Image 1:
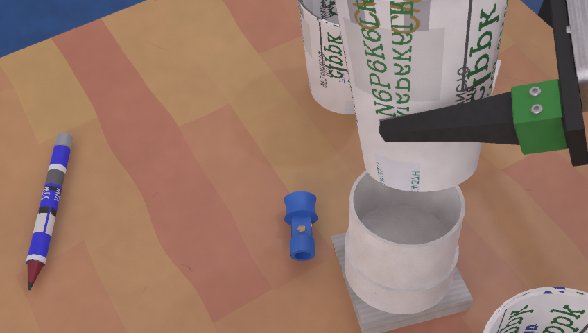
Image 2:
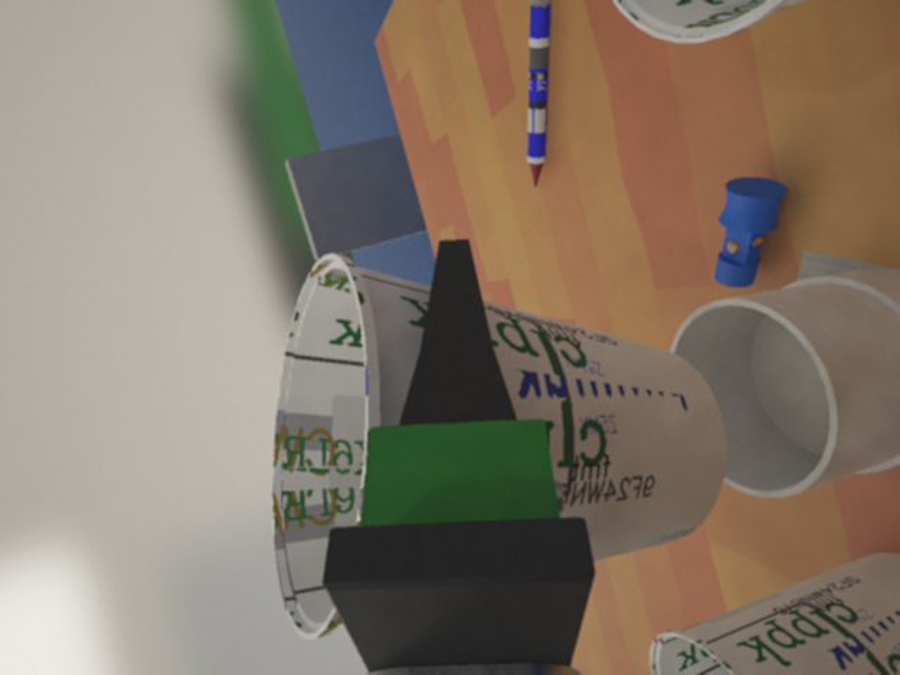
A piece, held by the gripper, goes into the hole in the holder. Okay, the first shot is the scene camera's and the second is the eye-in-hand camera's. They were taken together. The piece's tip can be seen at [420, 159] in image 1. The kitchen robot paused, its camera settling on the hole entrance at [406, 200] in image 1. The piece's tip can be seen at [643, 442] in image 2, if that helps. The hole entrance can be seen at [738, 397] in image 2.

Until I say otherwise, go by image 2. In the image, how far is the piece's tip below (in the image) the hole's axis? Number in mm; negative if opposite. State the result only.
5.3
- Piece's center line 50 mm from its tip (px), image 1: [420, 64]
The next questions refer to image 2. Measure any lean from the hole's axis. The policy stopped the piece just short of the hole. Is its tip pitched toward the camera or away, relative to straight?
Its tip is pitched away from the camera.
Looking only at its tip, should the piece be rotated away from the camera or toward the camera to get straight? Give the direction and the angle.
Toward the camera, 10°
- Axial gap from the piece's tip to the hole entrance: 37.0 mm
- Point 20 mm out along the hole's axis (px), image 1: [410, 175]
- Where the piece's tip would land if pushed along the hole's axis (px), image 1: [413, 207]
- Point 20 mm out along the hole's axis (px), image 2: [687, 411]
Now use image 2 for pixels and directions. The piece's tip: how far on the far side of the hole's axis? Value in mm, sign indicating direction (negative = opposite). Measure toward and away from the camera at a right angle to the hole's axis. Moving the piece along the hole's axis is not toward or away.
1.8
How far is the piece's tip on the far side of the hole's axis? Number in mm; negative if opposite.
1.8
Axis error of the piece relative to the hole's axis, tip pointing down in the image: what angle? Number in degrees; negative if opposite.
12
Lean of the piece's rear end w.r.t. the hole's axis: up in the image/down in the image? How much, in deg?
Up, 12°
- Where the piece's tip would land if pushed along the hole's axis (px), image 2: [740, 415]
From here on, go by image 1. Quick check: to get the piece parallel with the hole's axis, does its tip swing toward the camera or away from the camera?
Away
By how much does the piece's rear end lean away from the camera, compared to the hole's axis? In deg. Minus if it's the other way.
14
